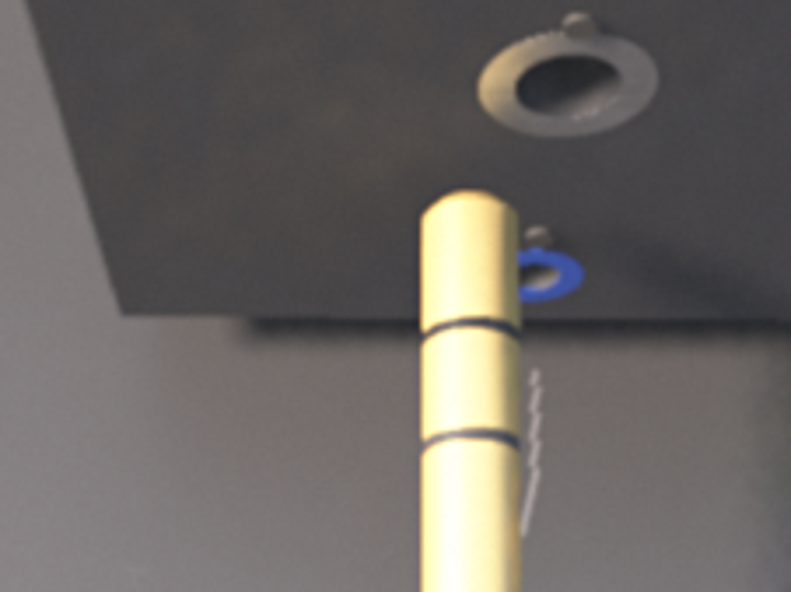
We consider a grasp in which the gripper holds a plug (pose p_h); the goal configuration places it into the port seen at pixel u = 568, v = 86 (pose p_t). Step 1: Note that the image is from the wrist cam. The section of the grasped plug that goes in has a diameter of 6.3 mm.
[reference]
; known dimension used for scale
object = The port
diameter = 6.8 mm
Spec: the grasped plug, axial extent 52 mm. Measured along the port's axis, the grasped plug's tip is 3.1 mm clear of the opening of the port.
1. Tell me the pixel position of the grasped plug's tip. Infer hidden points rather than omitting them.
(470, 208)
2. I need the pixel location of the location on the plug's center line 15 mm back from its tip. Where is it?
(471, 421)
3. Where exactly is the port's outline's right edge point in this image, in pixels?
(623, 83)
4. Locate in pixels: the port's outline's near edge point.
(569, 53)
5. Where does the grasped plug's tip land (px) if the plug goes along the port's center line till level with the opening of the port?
(470, 166)
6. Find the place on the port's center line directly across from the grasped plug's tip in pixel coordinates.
(568, 131)
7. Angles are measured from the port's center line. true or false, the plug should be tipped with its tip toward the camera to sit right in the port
false
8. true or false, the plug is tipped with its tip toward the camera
true
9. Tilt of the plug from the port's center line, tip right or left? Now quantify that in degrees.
0.1° right
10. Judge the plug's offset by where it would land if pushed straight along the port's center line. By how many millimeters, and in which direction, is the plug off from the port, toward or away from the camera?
9 mm away from the camera
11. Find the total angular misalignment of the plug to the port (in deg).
2.1
